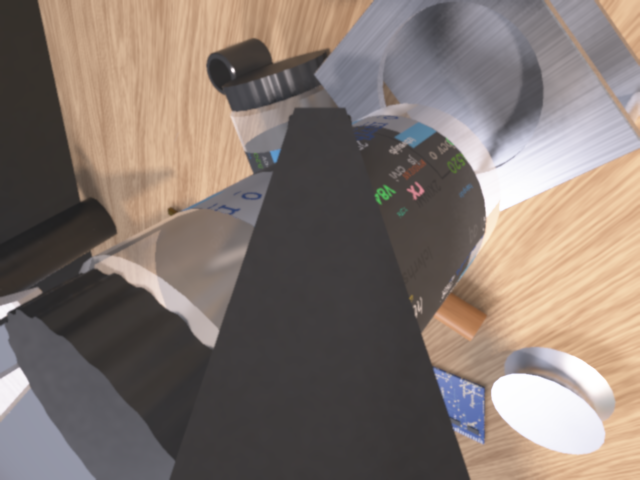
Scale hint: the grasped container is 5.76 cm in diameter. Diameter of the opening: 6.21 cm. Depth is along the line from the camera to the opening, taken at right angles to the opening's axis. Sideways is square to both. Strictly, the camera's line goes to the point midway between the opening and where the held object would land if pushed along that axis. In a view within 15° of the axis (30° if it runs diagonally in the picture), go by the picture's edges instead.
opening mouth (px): [451, 97]
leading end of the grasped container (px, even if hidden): [414, 188]
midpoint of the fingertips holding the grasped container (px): [319, 236]
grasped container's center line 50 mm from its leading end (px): [331, 259]
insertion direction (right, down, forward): [0.61, -0.53, 0.60]
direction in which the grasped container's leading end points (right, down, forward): [0.57, -0.45, 0.69]
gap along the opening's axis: 3.35 cm
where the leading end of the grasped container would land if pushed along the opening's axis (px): [456, 148]
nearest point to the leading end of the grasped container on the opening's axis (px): [405, 132]

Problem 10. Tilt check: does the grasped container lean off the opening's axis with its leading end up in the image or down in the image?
down

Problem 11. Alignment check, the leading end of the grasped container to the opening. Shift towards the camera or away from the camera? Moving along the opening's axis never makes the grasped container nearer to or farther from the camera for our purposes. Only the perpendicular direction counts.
towards

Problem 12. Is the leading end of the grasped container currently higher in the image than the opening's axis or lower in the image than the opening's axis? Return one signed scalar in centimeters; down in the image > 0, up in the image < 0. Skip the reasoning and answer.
1.57

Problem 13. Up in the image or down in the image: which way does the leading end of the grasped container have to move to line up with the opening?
up

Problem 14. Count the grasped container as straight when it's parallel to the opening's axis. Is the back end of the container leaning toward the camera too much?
Yes

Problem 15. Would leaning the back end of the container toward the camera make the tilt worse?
Yes
